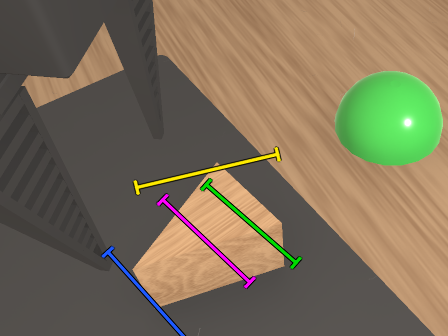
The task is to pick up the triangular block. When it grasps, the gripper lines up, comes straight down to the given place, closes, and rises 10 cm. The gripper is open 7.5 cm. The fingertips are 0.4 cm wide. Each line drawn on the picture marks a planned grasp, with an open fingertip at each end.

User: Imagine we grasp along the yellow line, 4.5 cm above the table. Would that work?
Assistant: No.
